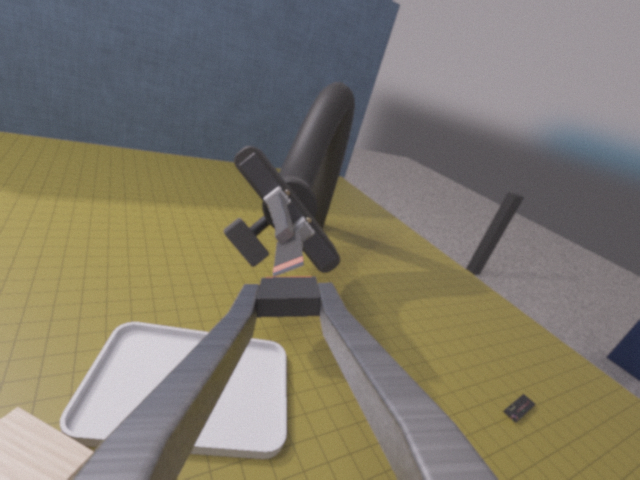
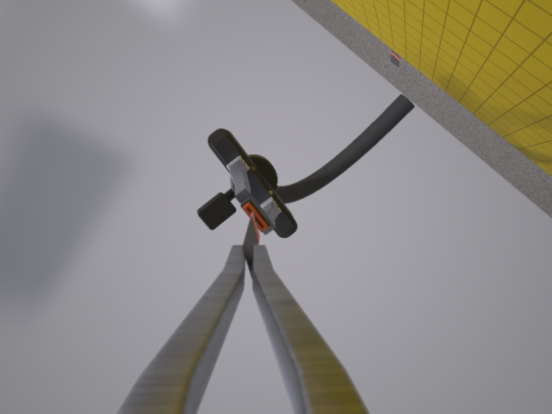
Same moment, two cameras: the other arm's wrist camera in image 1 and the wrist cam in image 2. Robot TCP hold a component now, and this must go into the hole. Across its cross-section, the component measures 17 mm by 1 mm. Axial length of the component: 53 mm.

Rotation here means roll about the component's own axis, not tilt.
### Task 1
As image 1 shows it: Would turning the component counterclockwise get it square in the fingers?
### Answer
Yes
